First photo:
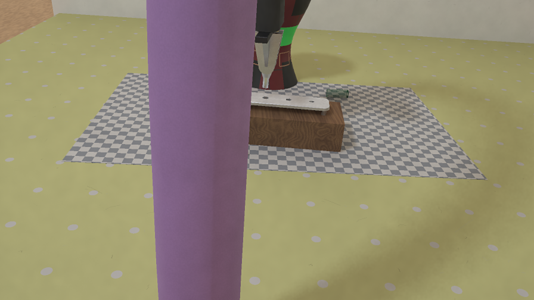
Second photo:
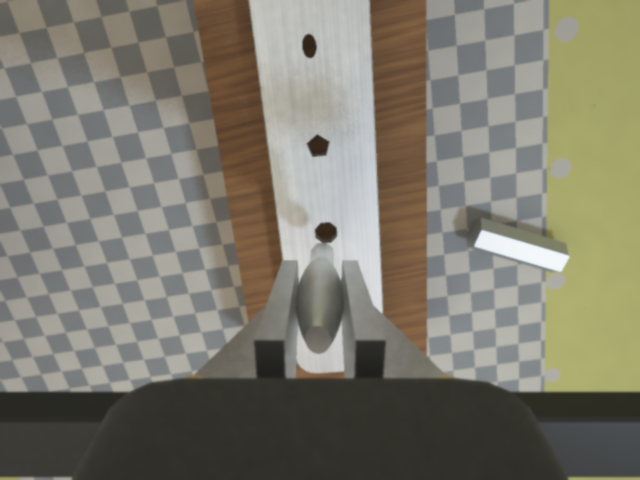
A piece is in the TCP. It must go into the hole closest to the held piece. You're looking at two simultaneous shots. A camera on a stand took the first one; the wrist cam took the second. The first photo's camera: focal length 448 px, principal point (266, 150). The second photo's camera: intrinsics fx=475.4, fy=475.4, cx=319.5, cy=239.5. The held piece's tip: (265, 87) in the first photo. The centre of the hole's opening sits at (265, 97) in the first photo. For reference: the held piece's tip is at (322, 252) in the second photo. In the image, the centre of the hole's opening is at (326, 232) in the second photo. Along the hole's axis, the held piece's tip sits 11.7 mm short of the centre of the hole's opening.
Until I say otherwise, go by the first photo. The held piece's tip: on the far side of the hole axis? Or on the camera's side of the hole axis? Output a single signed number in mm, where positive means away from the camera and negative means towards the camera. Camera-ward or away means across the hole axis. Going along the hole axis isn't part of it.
1.2
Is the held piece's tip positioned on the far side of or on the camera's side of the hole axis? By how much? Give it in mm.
far side, 1.2 mm
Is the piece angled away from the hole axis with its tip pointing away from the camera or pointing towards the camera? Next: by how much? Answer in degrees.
towards, 1°
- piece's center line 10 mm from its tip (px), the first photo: (266, 78)
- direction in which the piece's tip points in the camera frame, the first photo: [-0.09, 0.88, 0.46]
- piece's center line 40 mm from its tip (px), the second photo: (318, 332)
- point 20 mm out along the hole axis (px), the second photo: (326, 261)
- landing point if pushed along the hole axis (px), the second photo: (322, 236)
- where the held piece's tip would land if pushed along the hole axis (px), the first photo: (264, 97)
